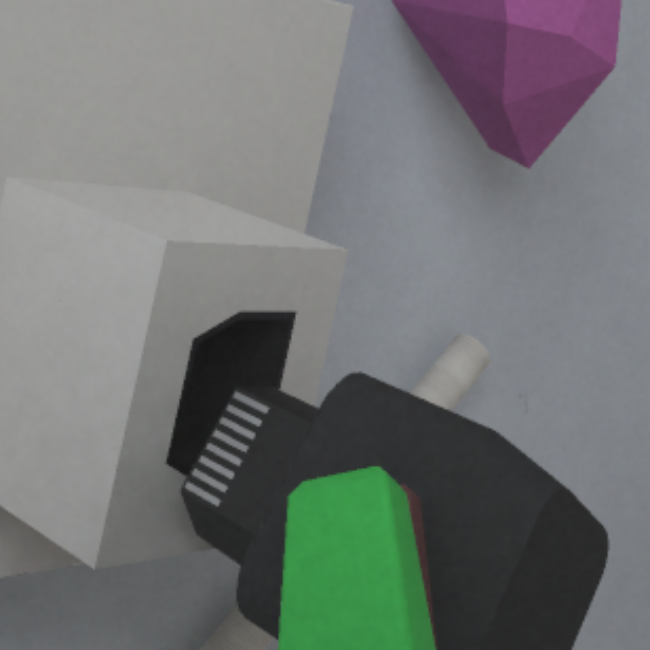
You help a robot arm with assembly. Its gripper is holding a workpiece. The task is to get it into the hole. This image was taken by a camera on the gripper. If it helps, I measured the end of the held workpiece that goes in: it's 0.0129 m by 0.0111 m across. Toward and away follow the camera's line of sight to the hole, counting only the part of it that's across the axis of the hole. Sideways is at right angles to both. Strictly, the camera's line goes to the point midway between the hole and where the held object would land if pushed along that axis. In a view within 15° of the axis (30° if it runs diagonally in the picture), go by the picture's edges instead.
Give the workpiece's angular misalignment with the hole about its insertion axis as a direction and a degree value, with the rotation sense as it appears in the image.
clockwise 27 deg

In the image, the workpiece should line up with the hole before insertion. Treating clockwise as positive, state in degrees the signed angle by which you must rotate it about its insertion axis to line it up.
-27°

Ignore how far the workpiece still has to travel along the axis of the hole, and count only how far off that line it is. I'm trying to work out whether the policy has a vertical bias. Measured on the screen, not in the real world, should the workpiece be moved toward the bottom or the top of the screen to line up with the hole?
Top
